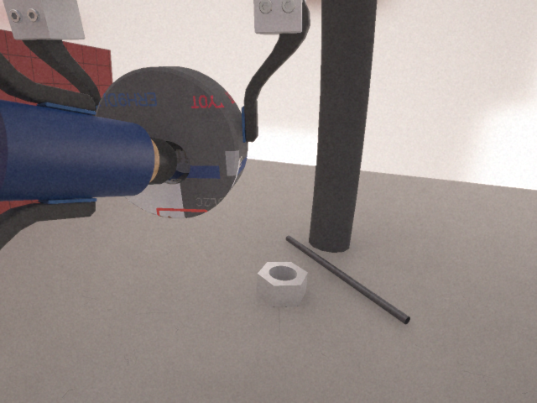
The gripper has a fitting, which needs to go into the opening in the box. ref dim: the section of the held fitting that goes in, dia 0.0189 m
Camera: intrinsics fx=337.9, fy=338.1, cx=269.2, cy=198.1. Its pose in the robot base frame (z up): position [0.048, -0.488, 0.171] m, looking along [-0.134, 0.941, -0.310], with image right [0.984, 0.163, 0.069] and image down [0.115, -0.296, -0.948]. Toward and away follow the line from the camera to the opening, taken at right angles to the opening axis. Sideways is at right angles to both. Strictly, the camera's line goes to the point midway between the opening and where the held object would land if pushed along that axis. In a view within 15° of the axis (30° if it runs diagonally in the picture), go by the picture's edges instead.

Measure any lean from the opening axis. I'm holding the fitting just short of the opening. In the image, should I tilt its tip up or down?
Up
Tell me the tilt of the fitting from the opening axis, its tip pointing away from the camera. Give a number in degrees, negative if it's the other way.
-10
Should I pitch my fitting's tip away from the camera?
Yes.
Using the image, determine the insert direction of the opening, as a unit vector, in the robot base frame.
[0.00, 1.00, 0.08]
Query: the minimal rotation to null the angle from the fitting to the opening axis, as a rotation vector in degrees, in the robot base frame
[16, -2, 22]
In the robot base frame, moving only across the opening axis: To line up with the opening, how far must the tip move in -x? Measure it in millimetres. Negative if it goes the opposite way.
+0.9
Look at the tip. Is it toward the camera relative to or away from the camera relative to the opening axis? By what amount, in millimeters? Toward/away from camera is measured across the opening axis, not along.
toward, 2.1 mm
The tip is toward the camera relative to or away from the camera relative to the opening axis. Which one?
toward
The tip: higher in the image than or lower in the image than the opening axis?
higher
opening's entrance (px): [168, 163]
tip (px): [164, 162]
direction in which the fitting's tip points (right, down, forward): [0.50, -0.04, 0.86]
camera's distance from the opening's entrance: 15.6 cm
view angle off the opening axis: 31°
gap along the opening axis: 6.2 mm
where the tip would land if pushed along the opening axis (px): [170, 158]
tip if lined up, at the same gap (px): [162, 167]
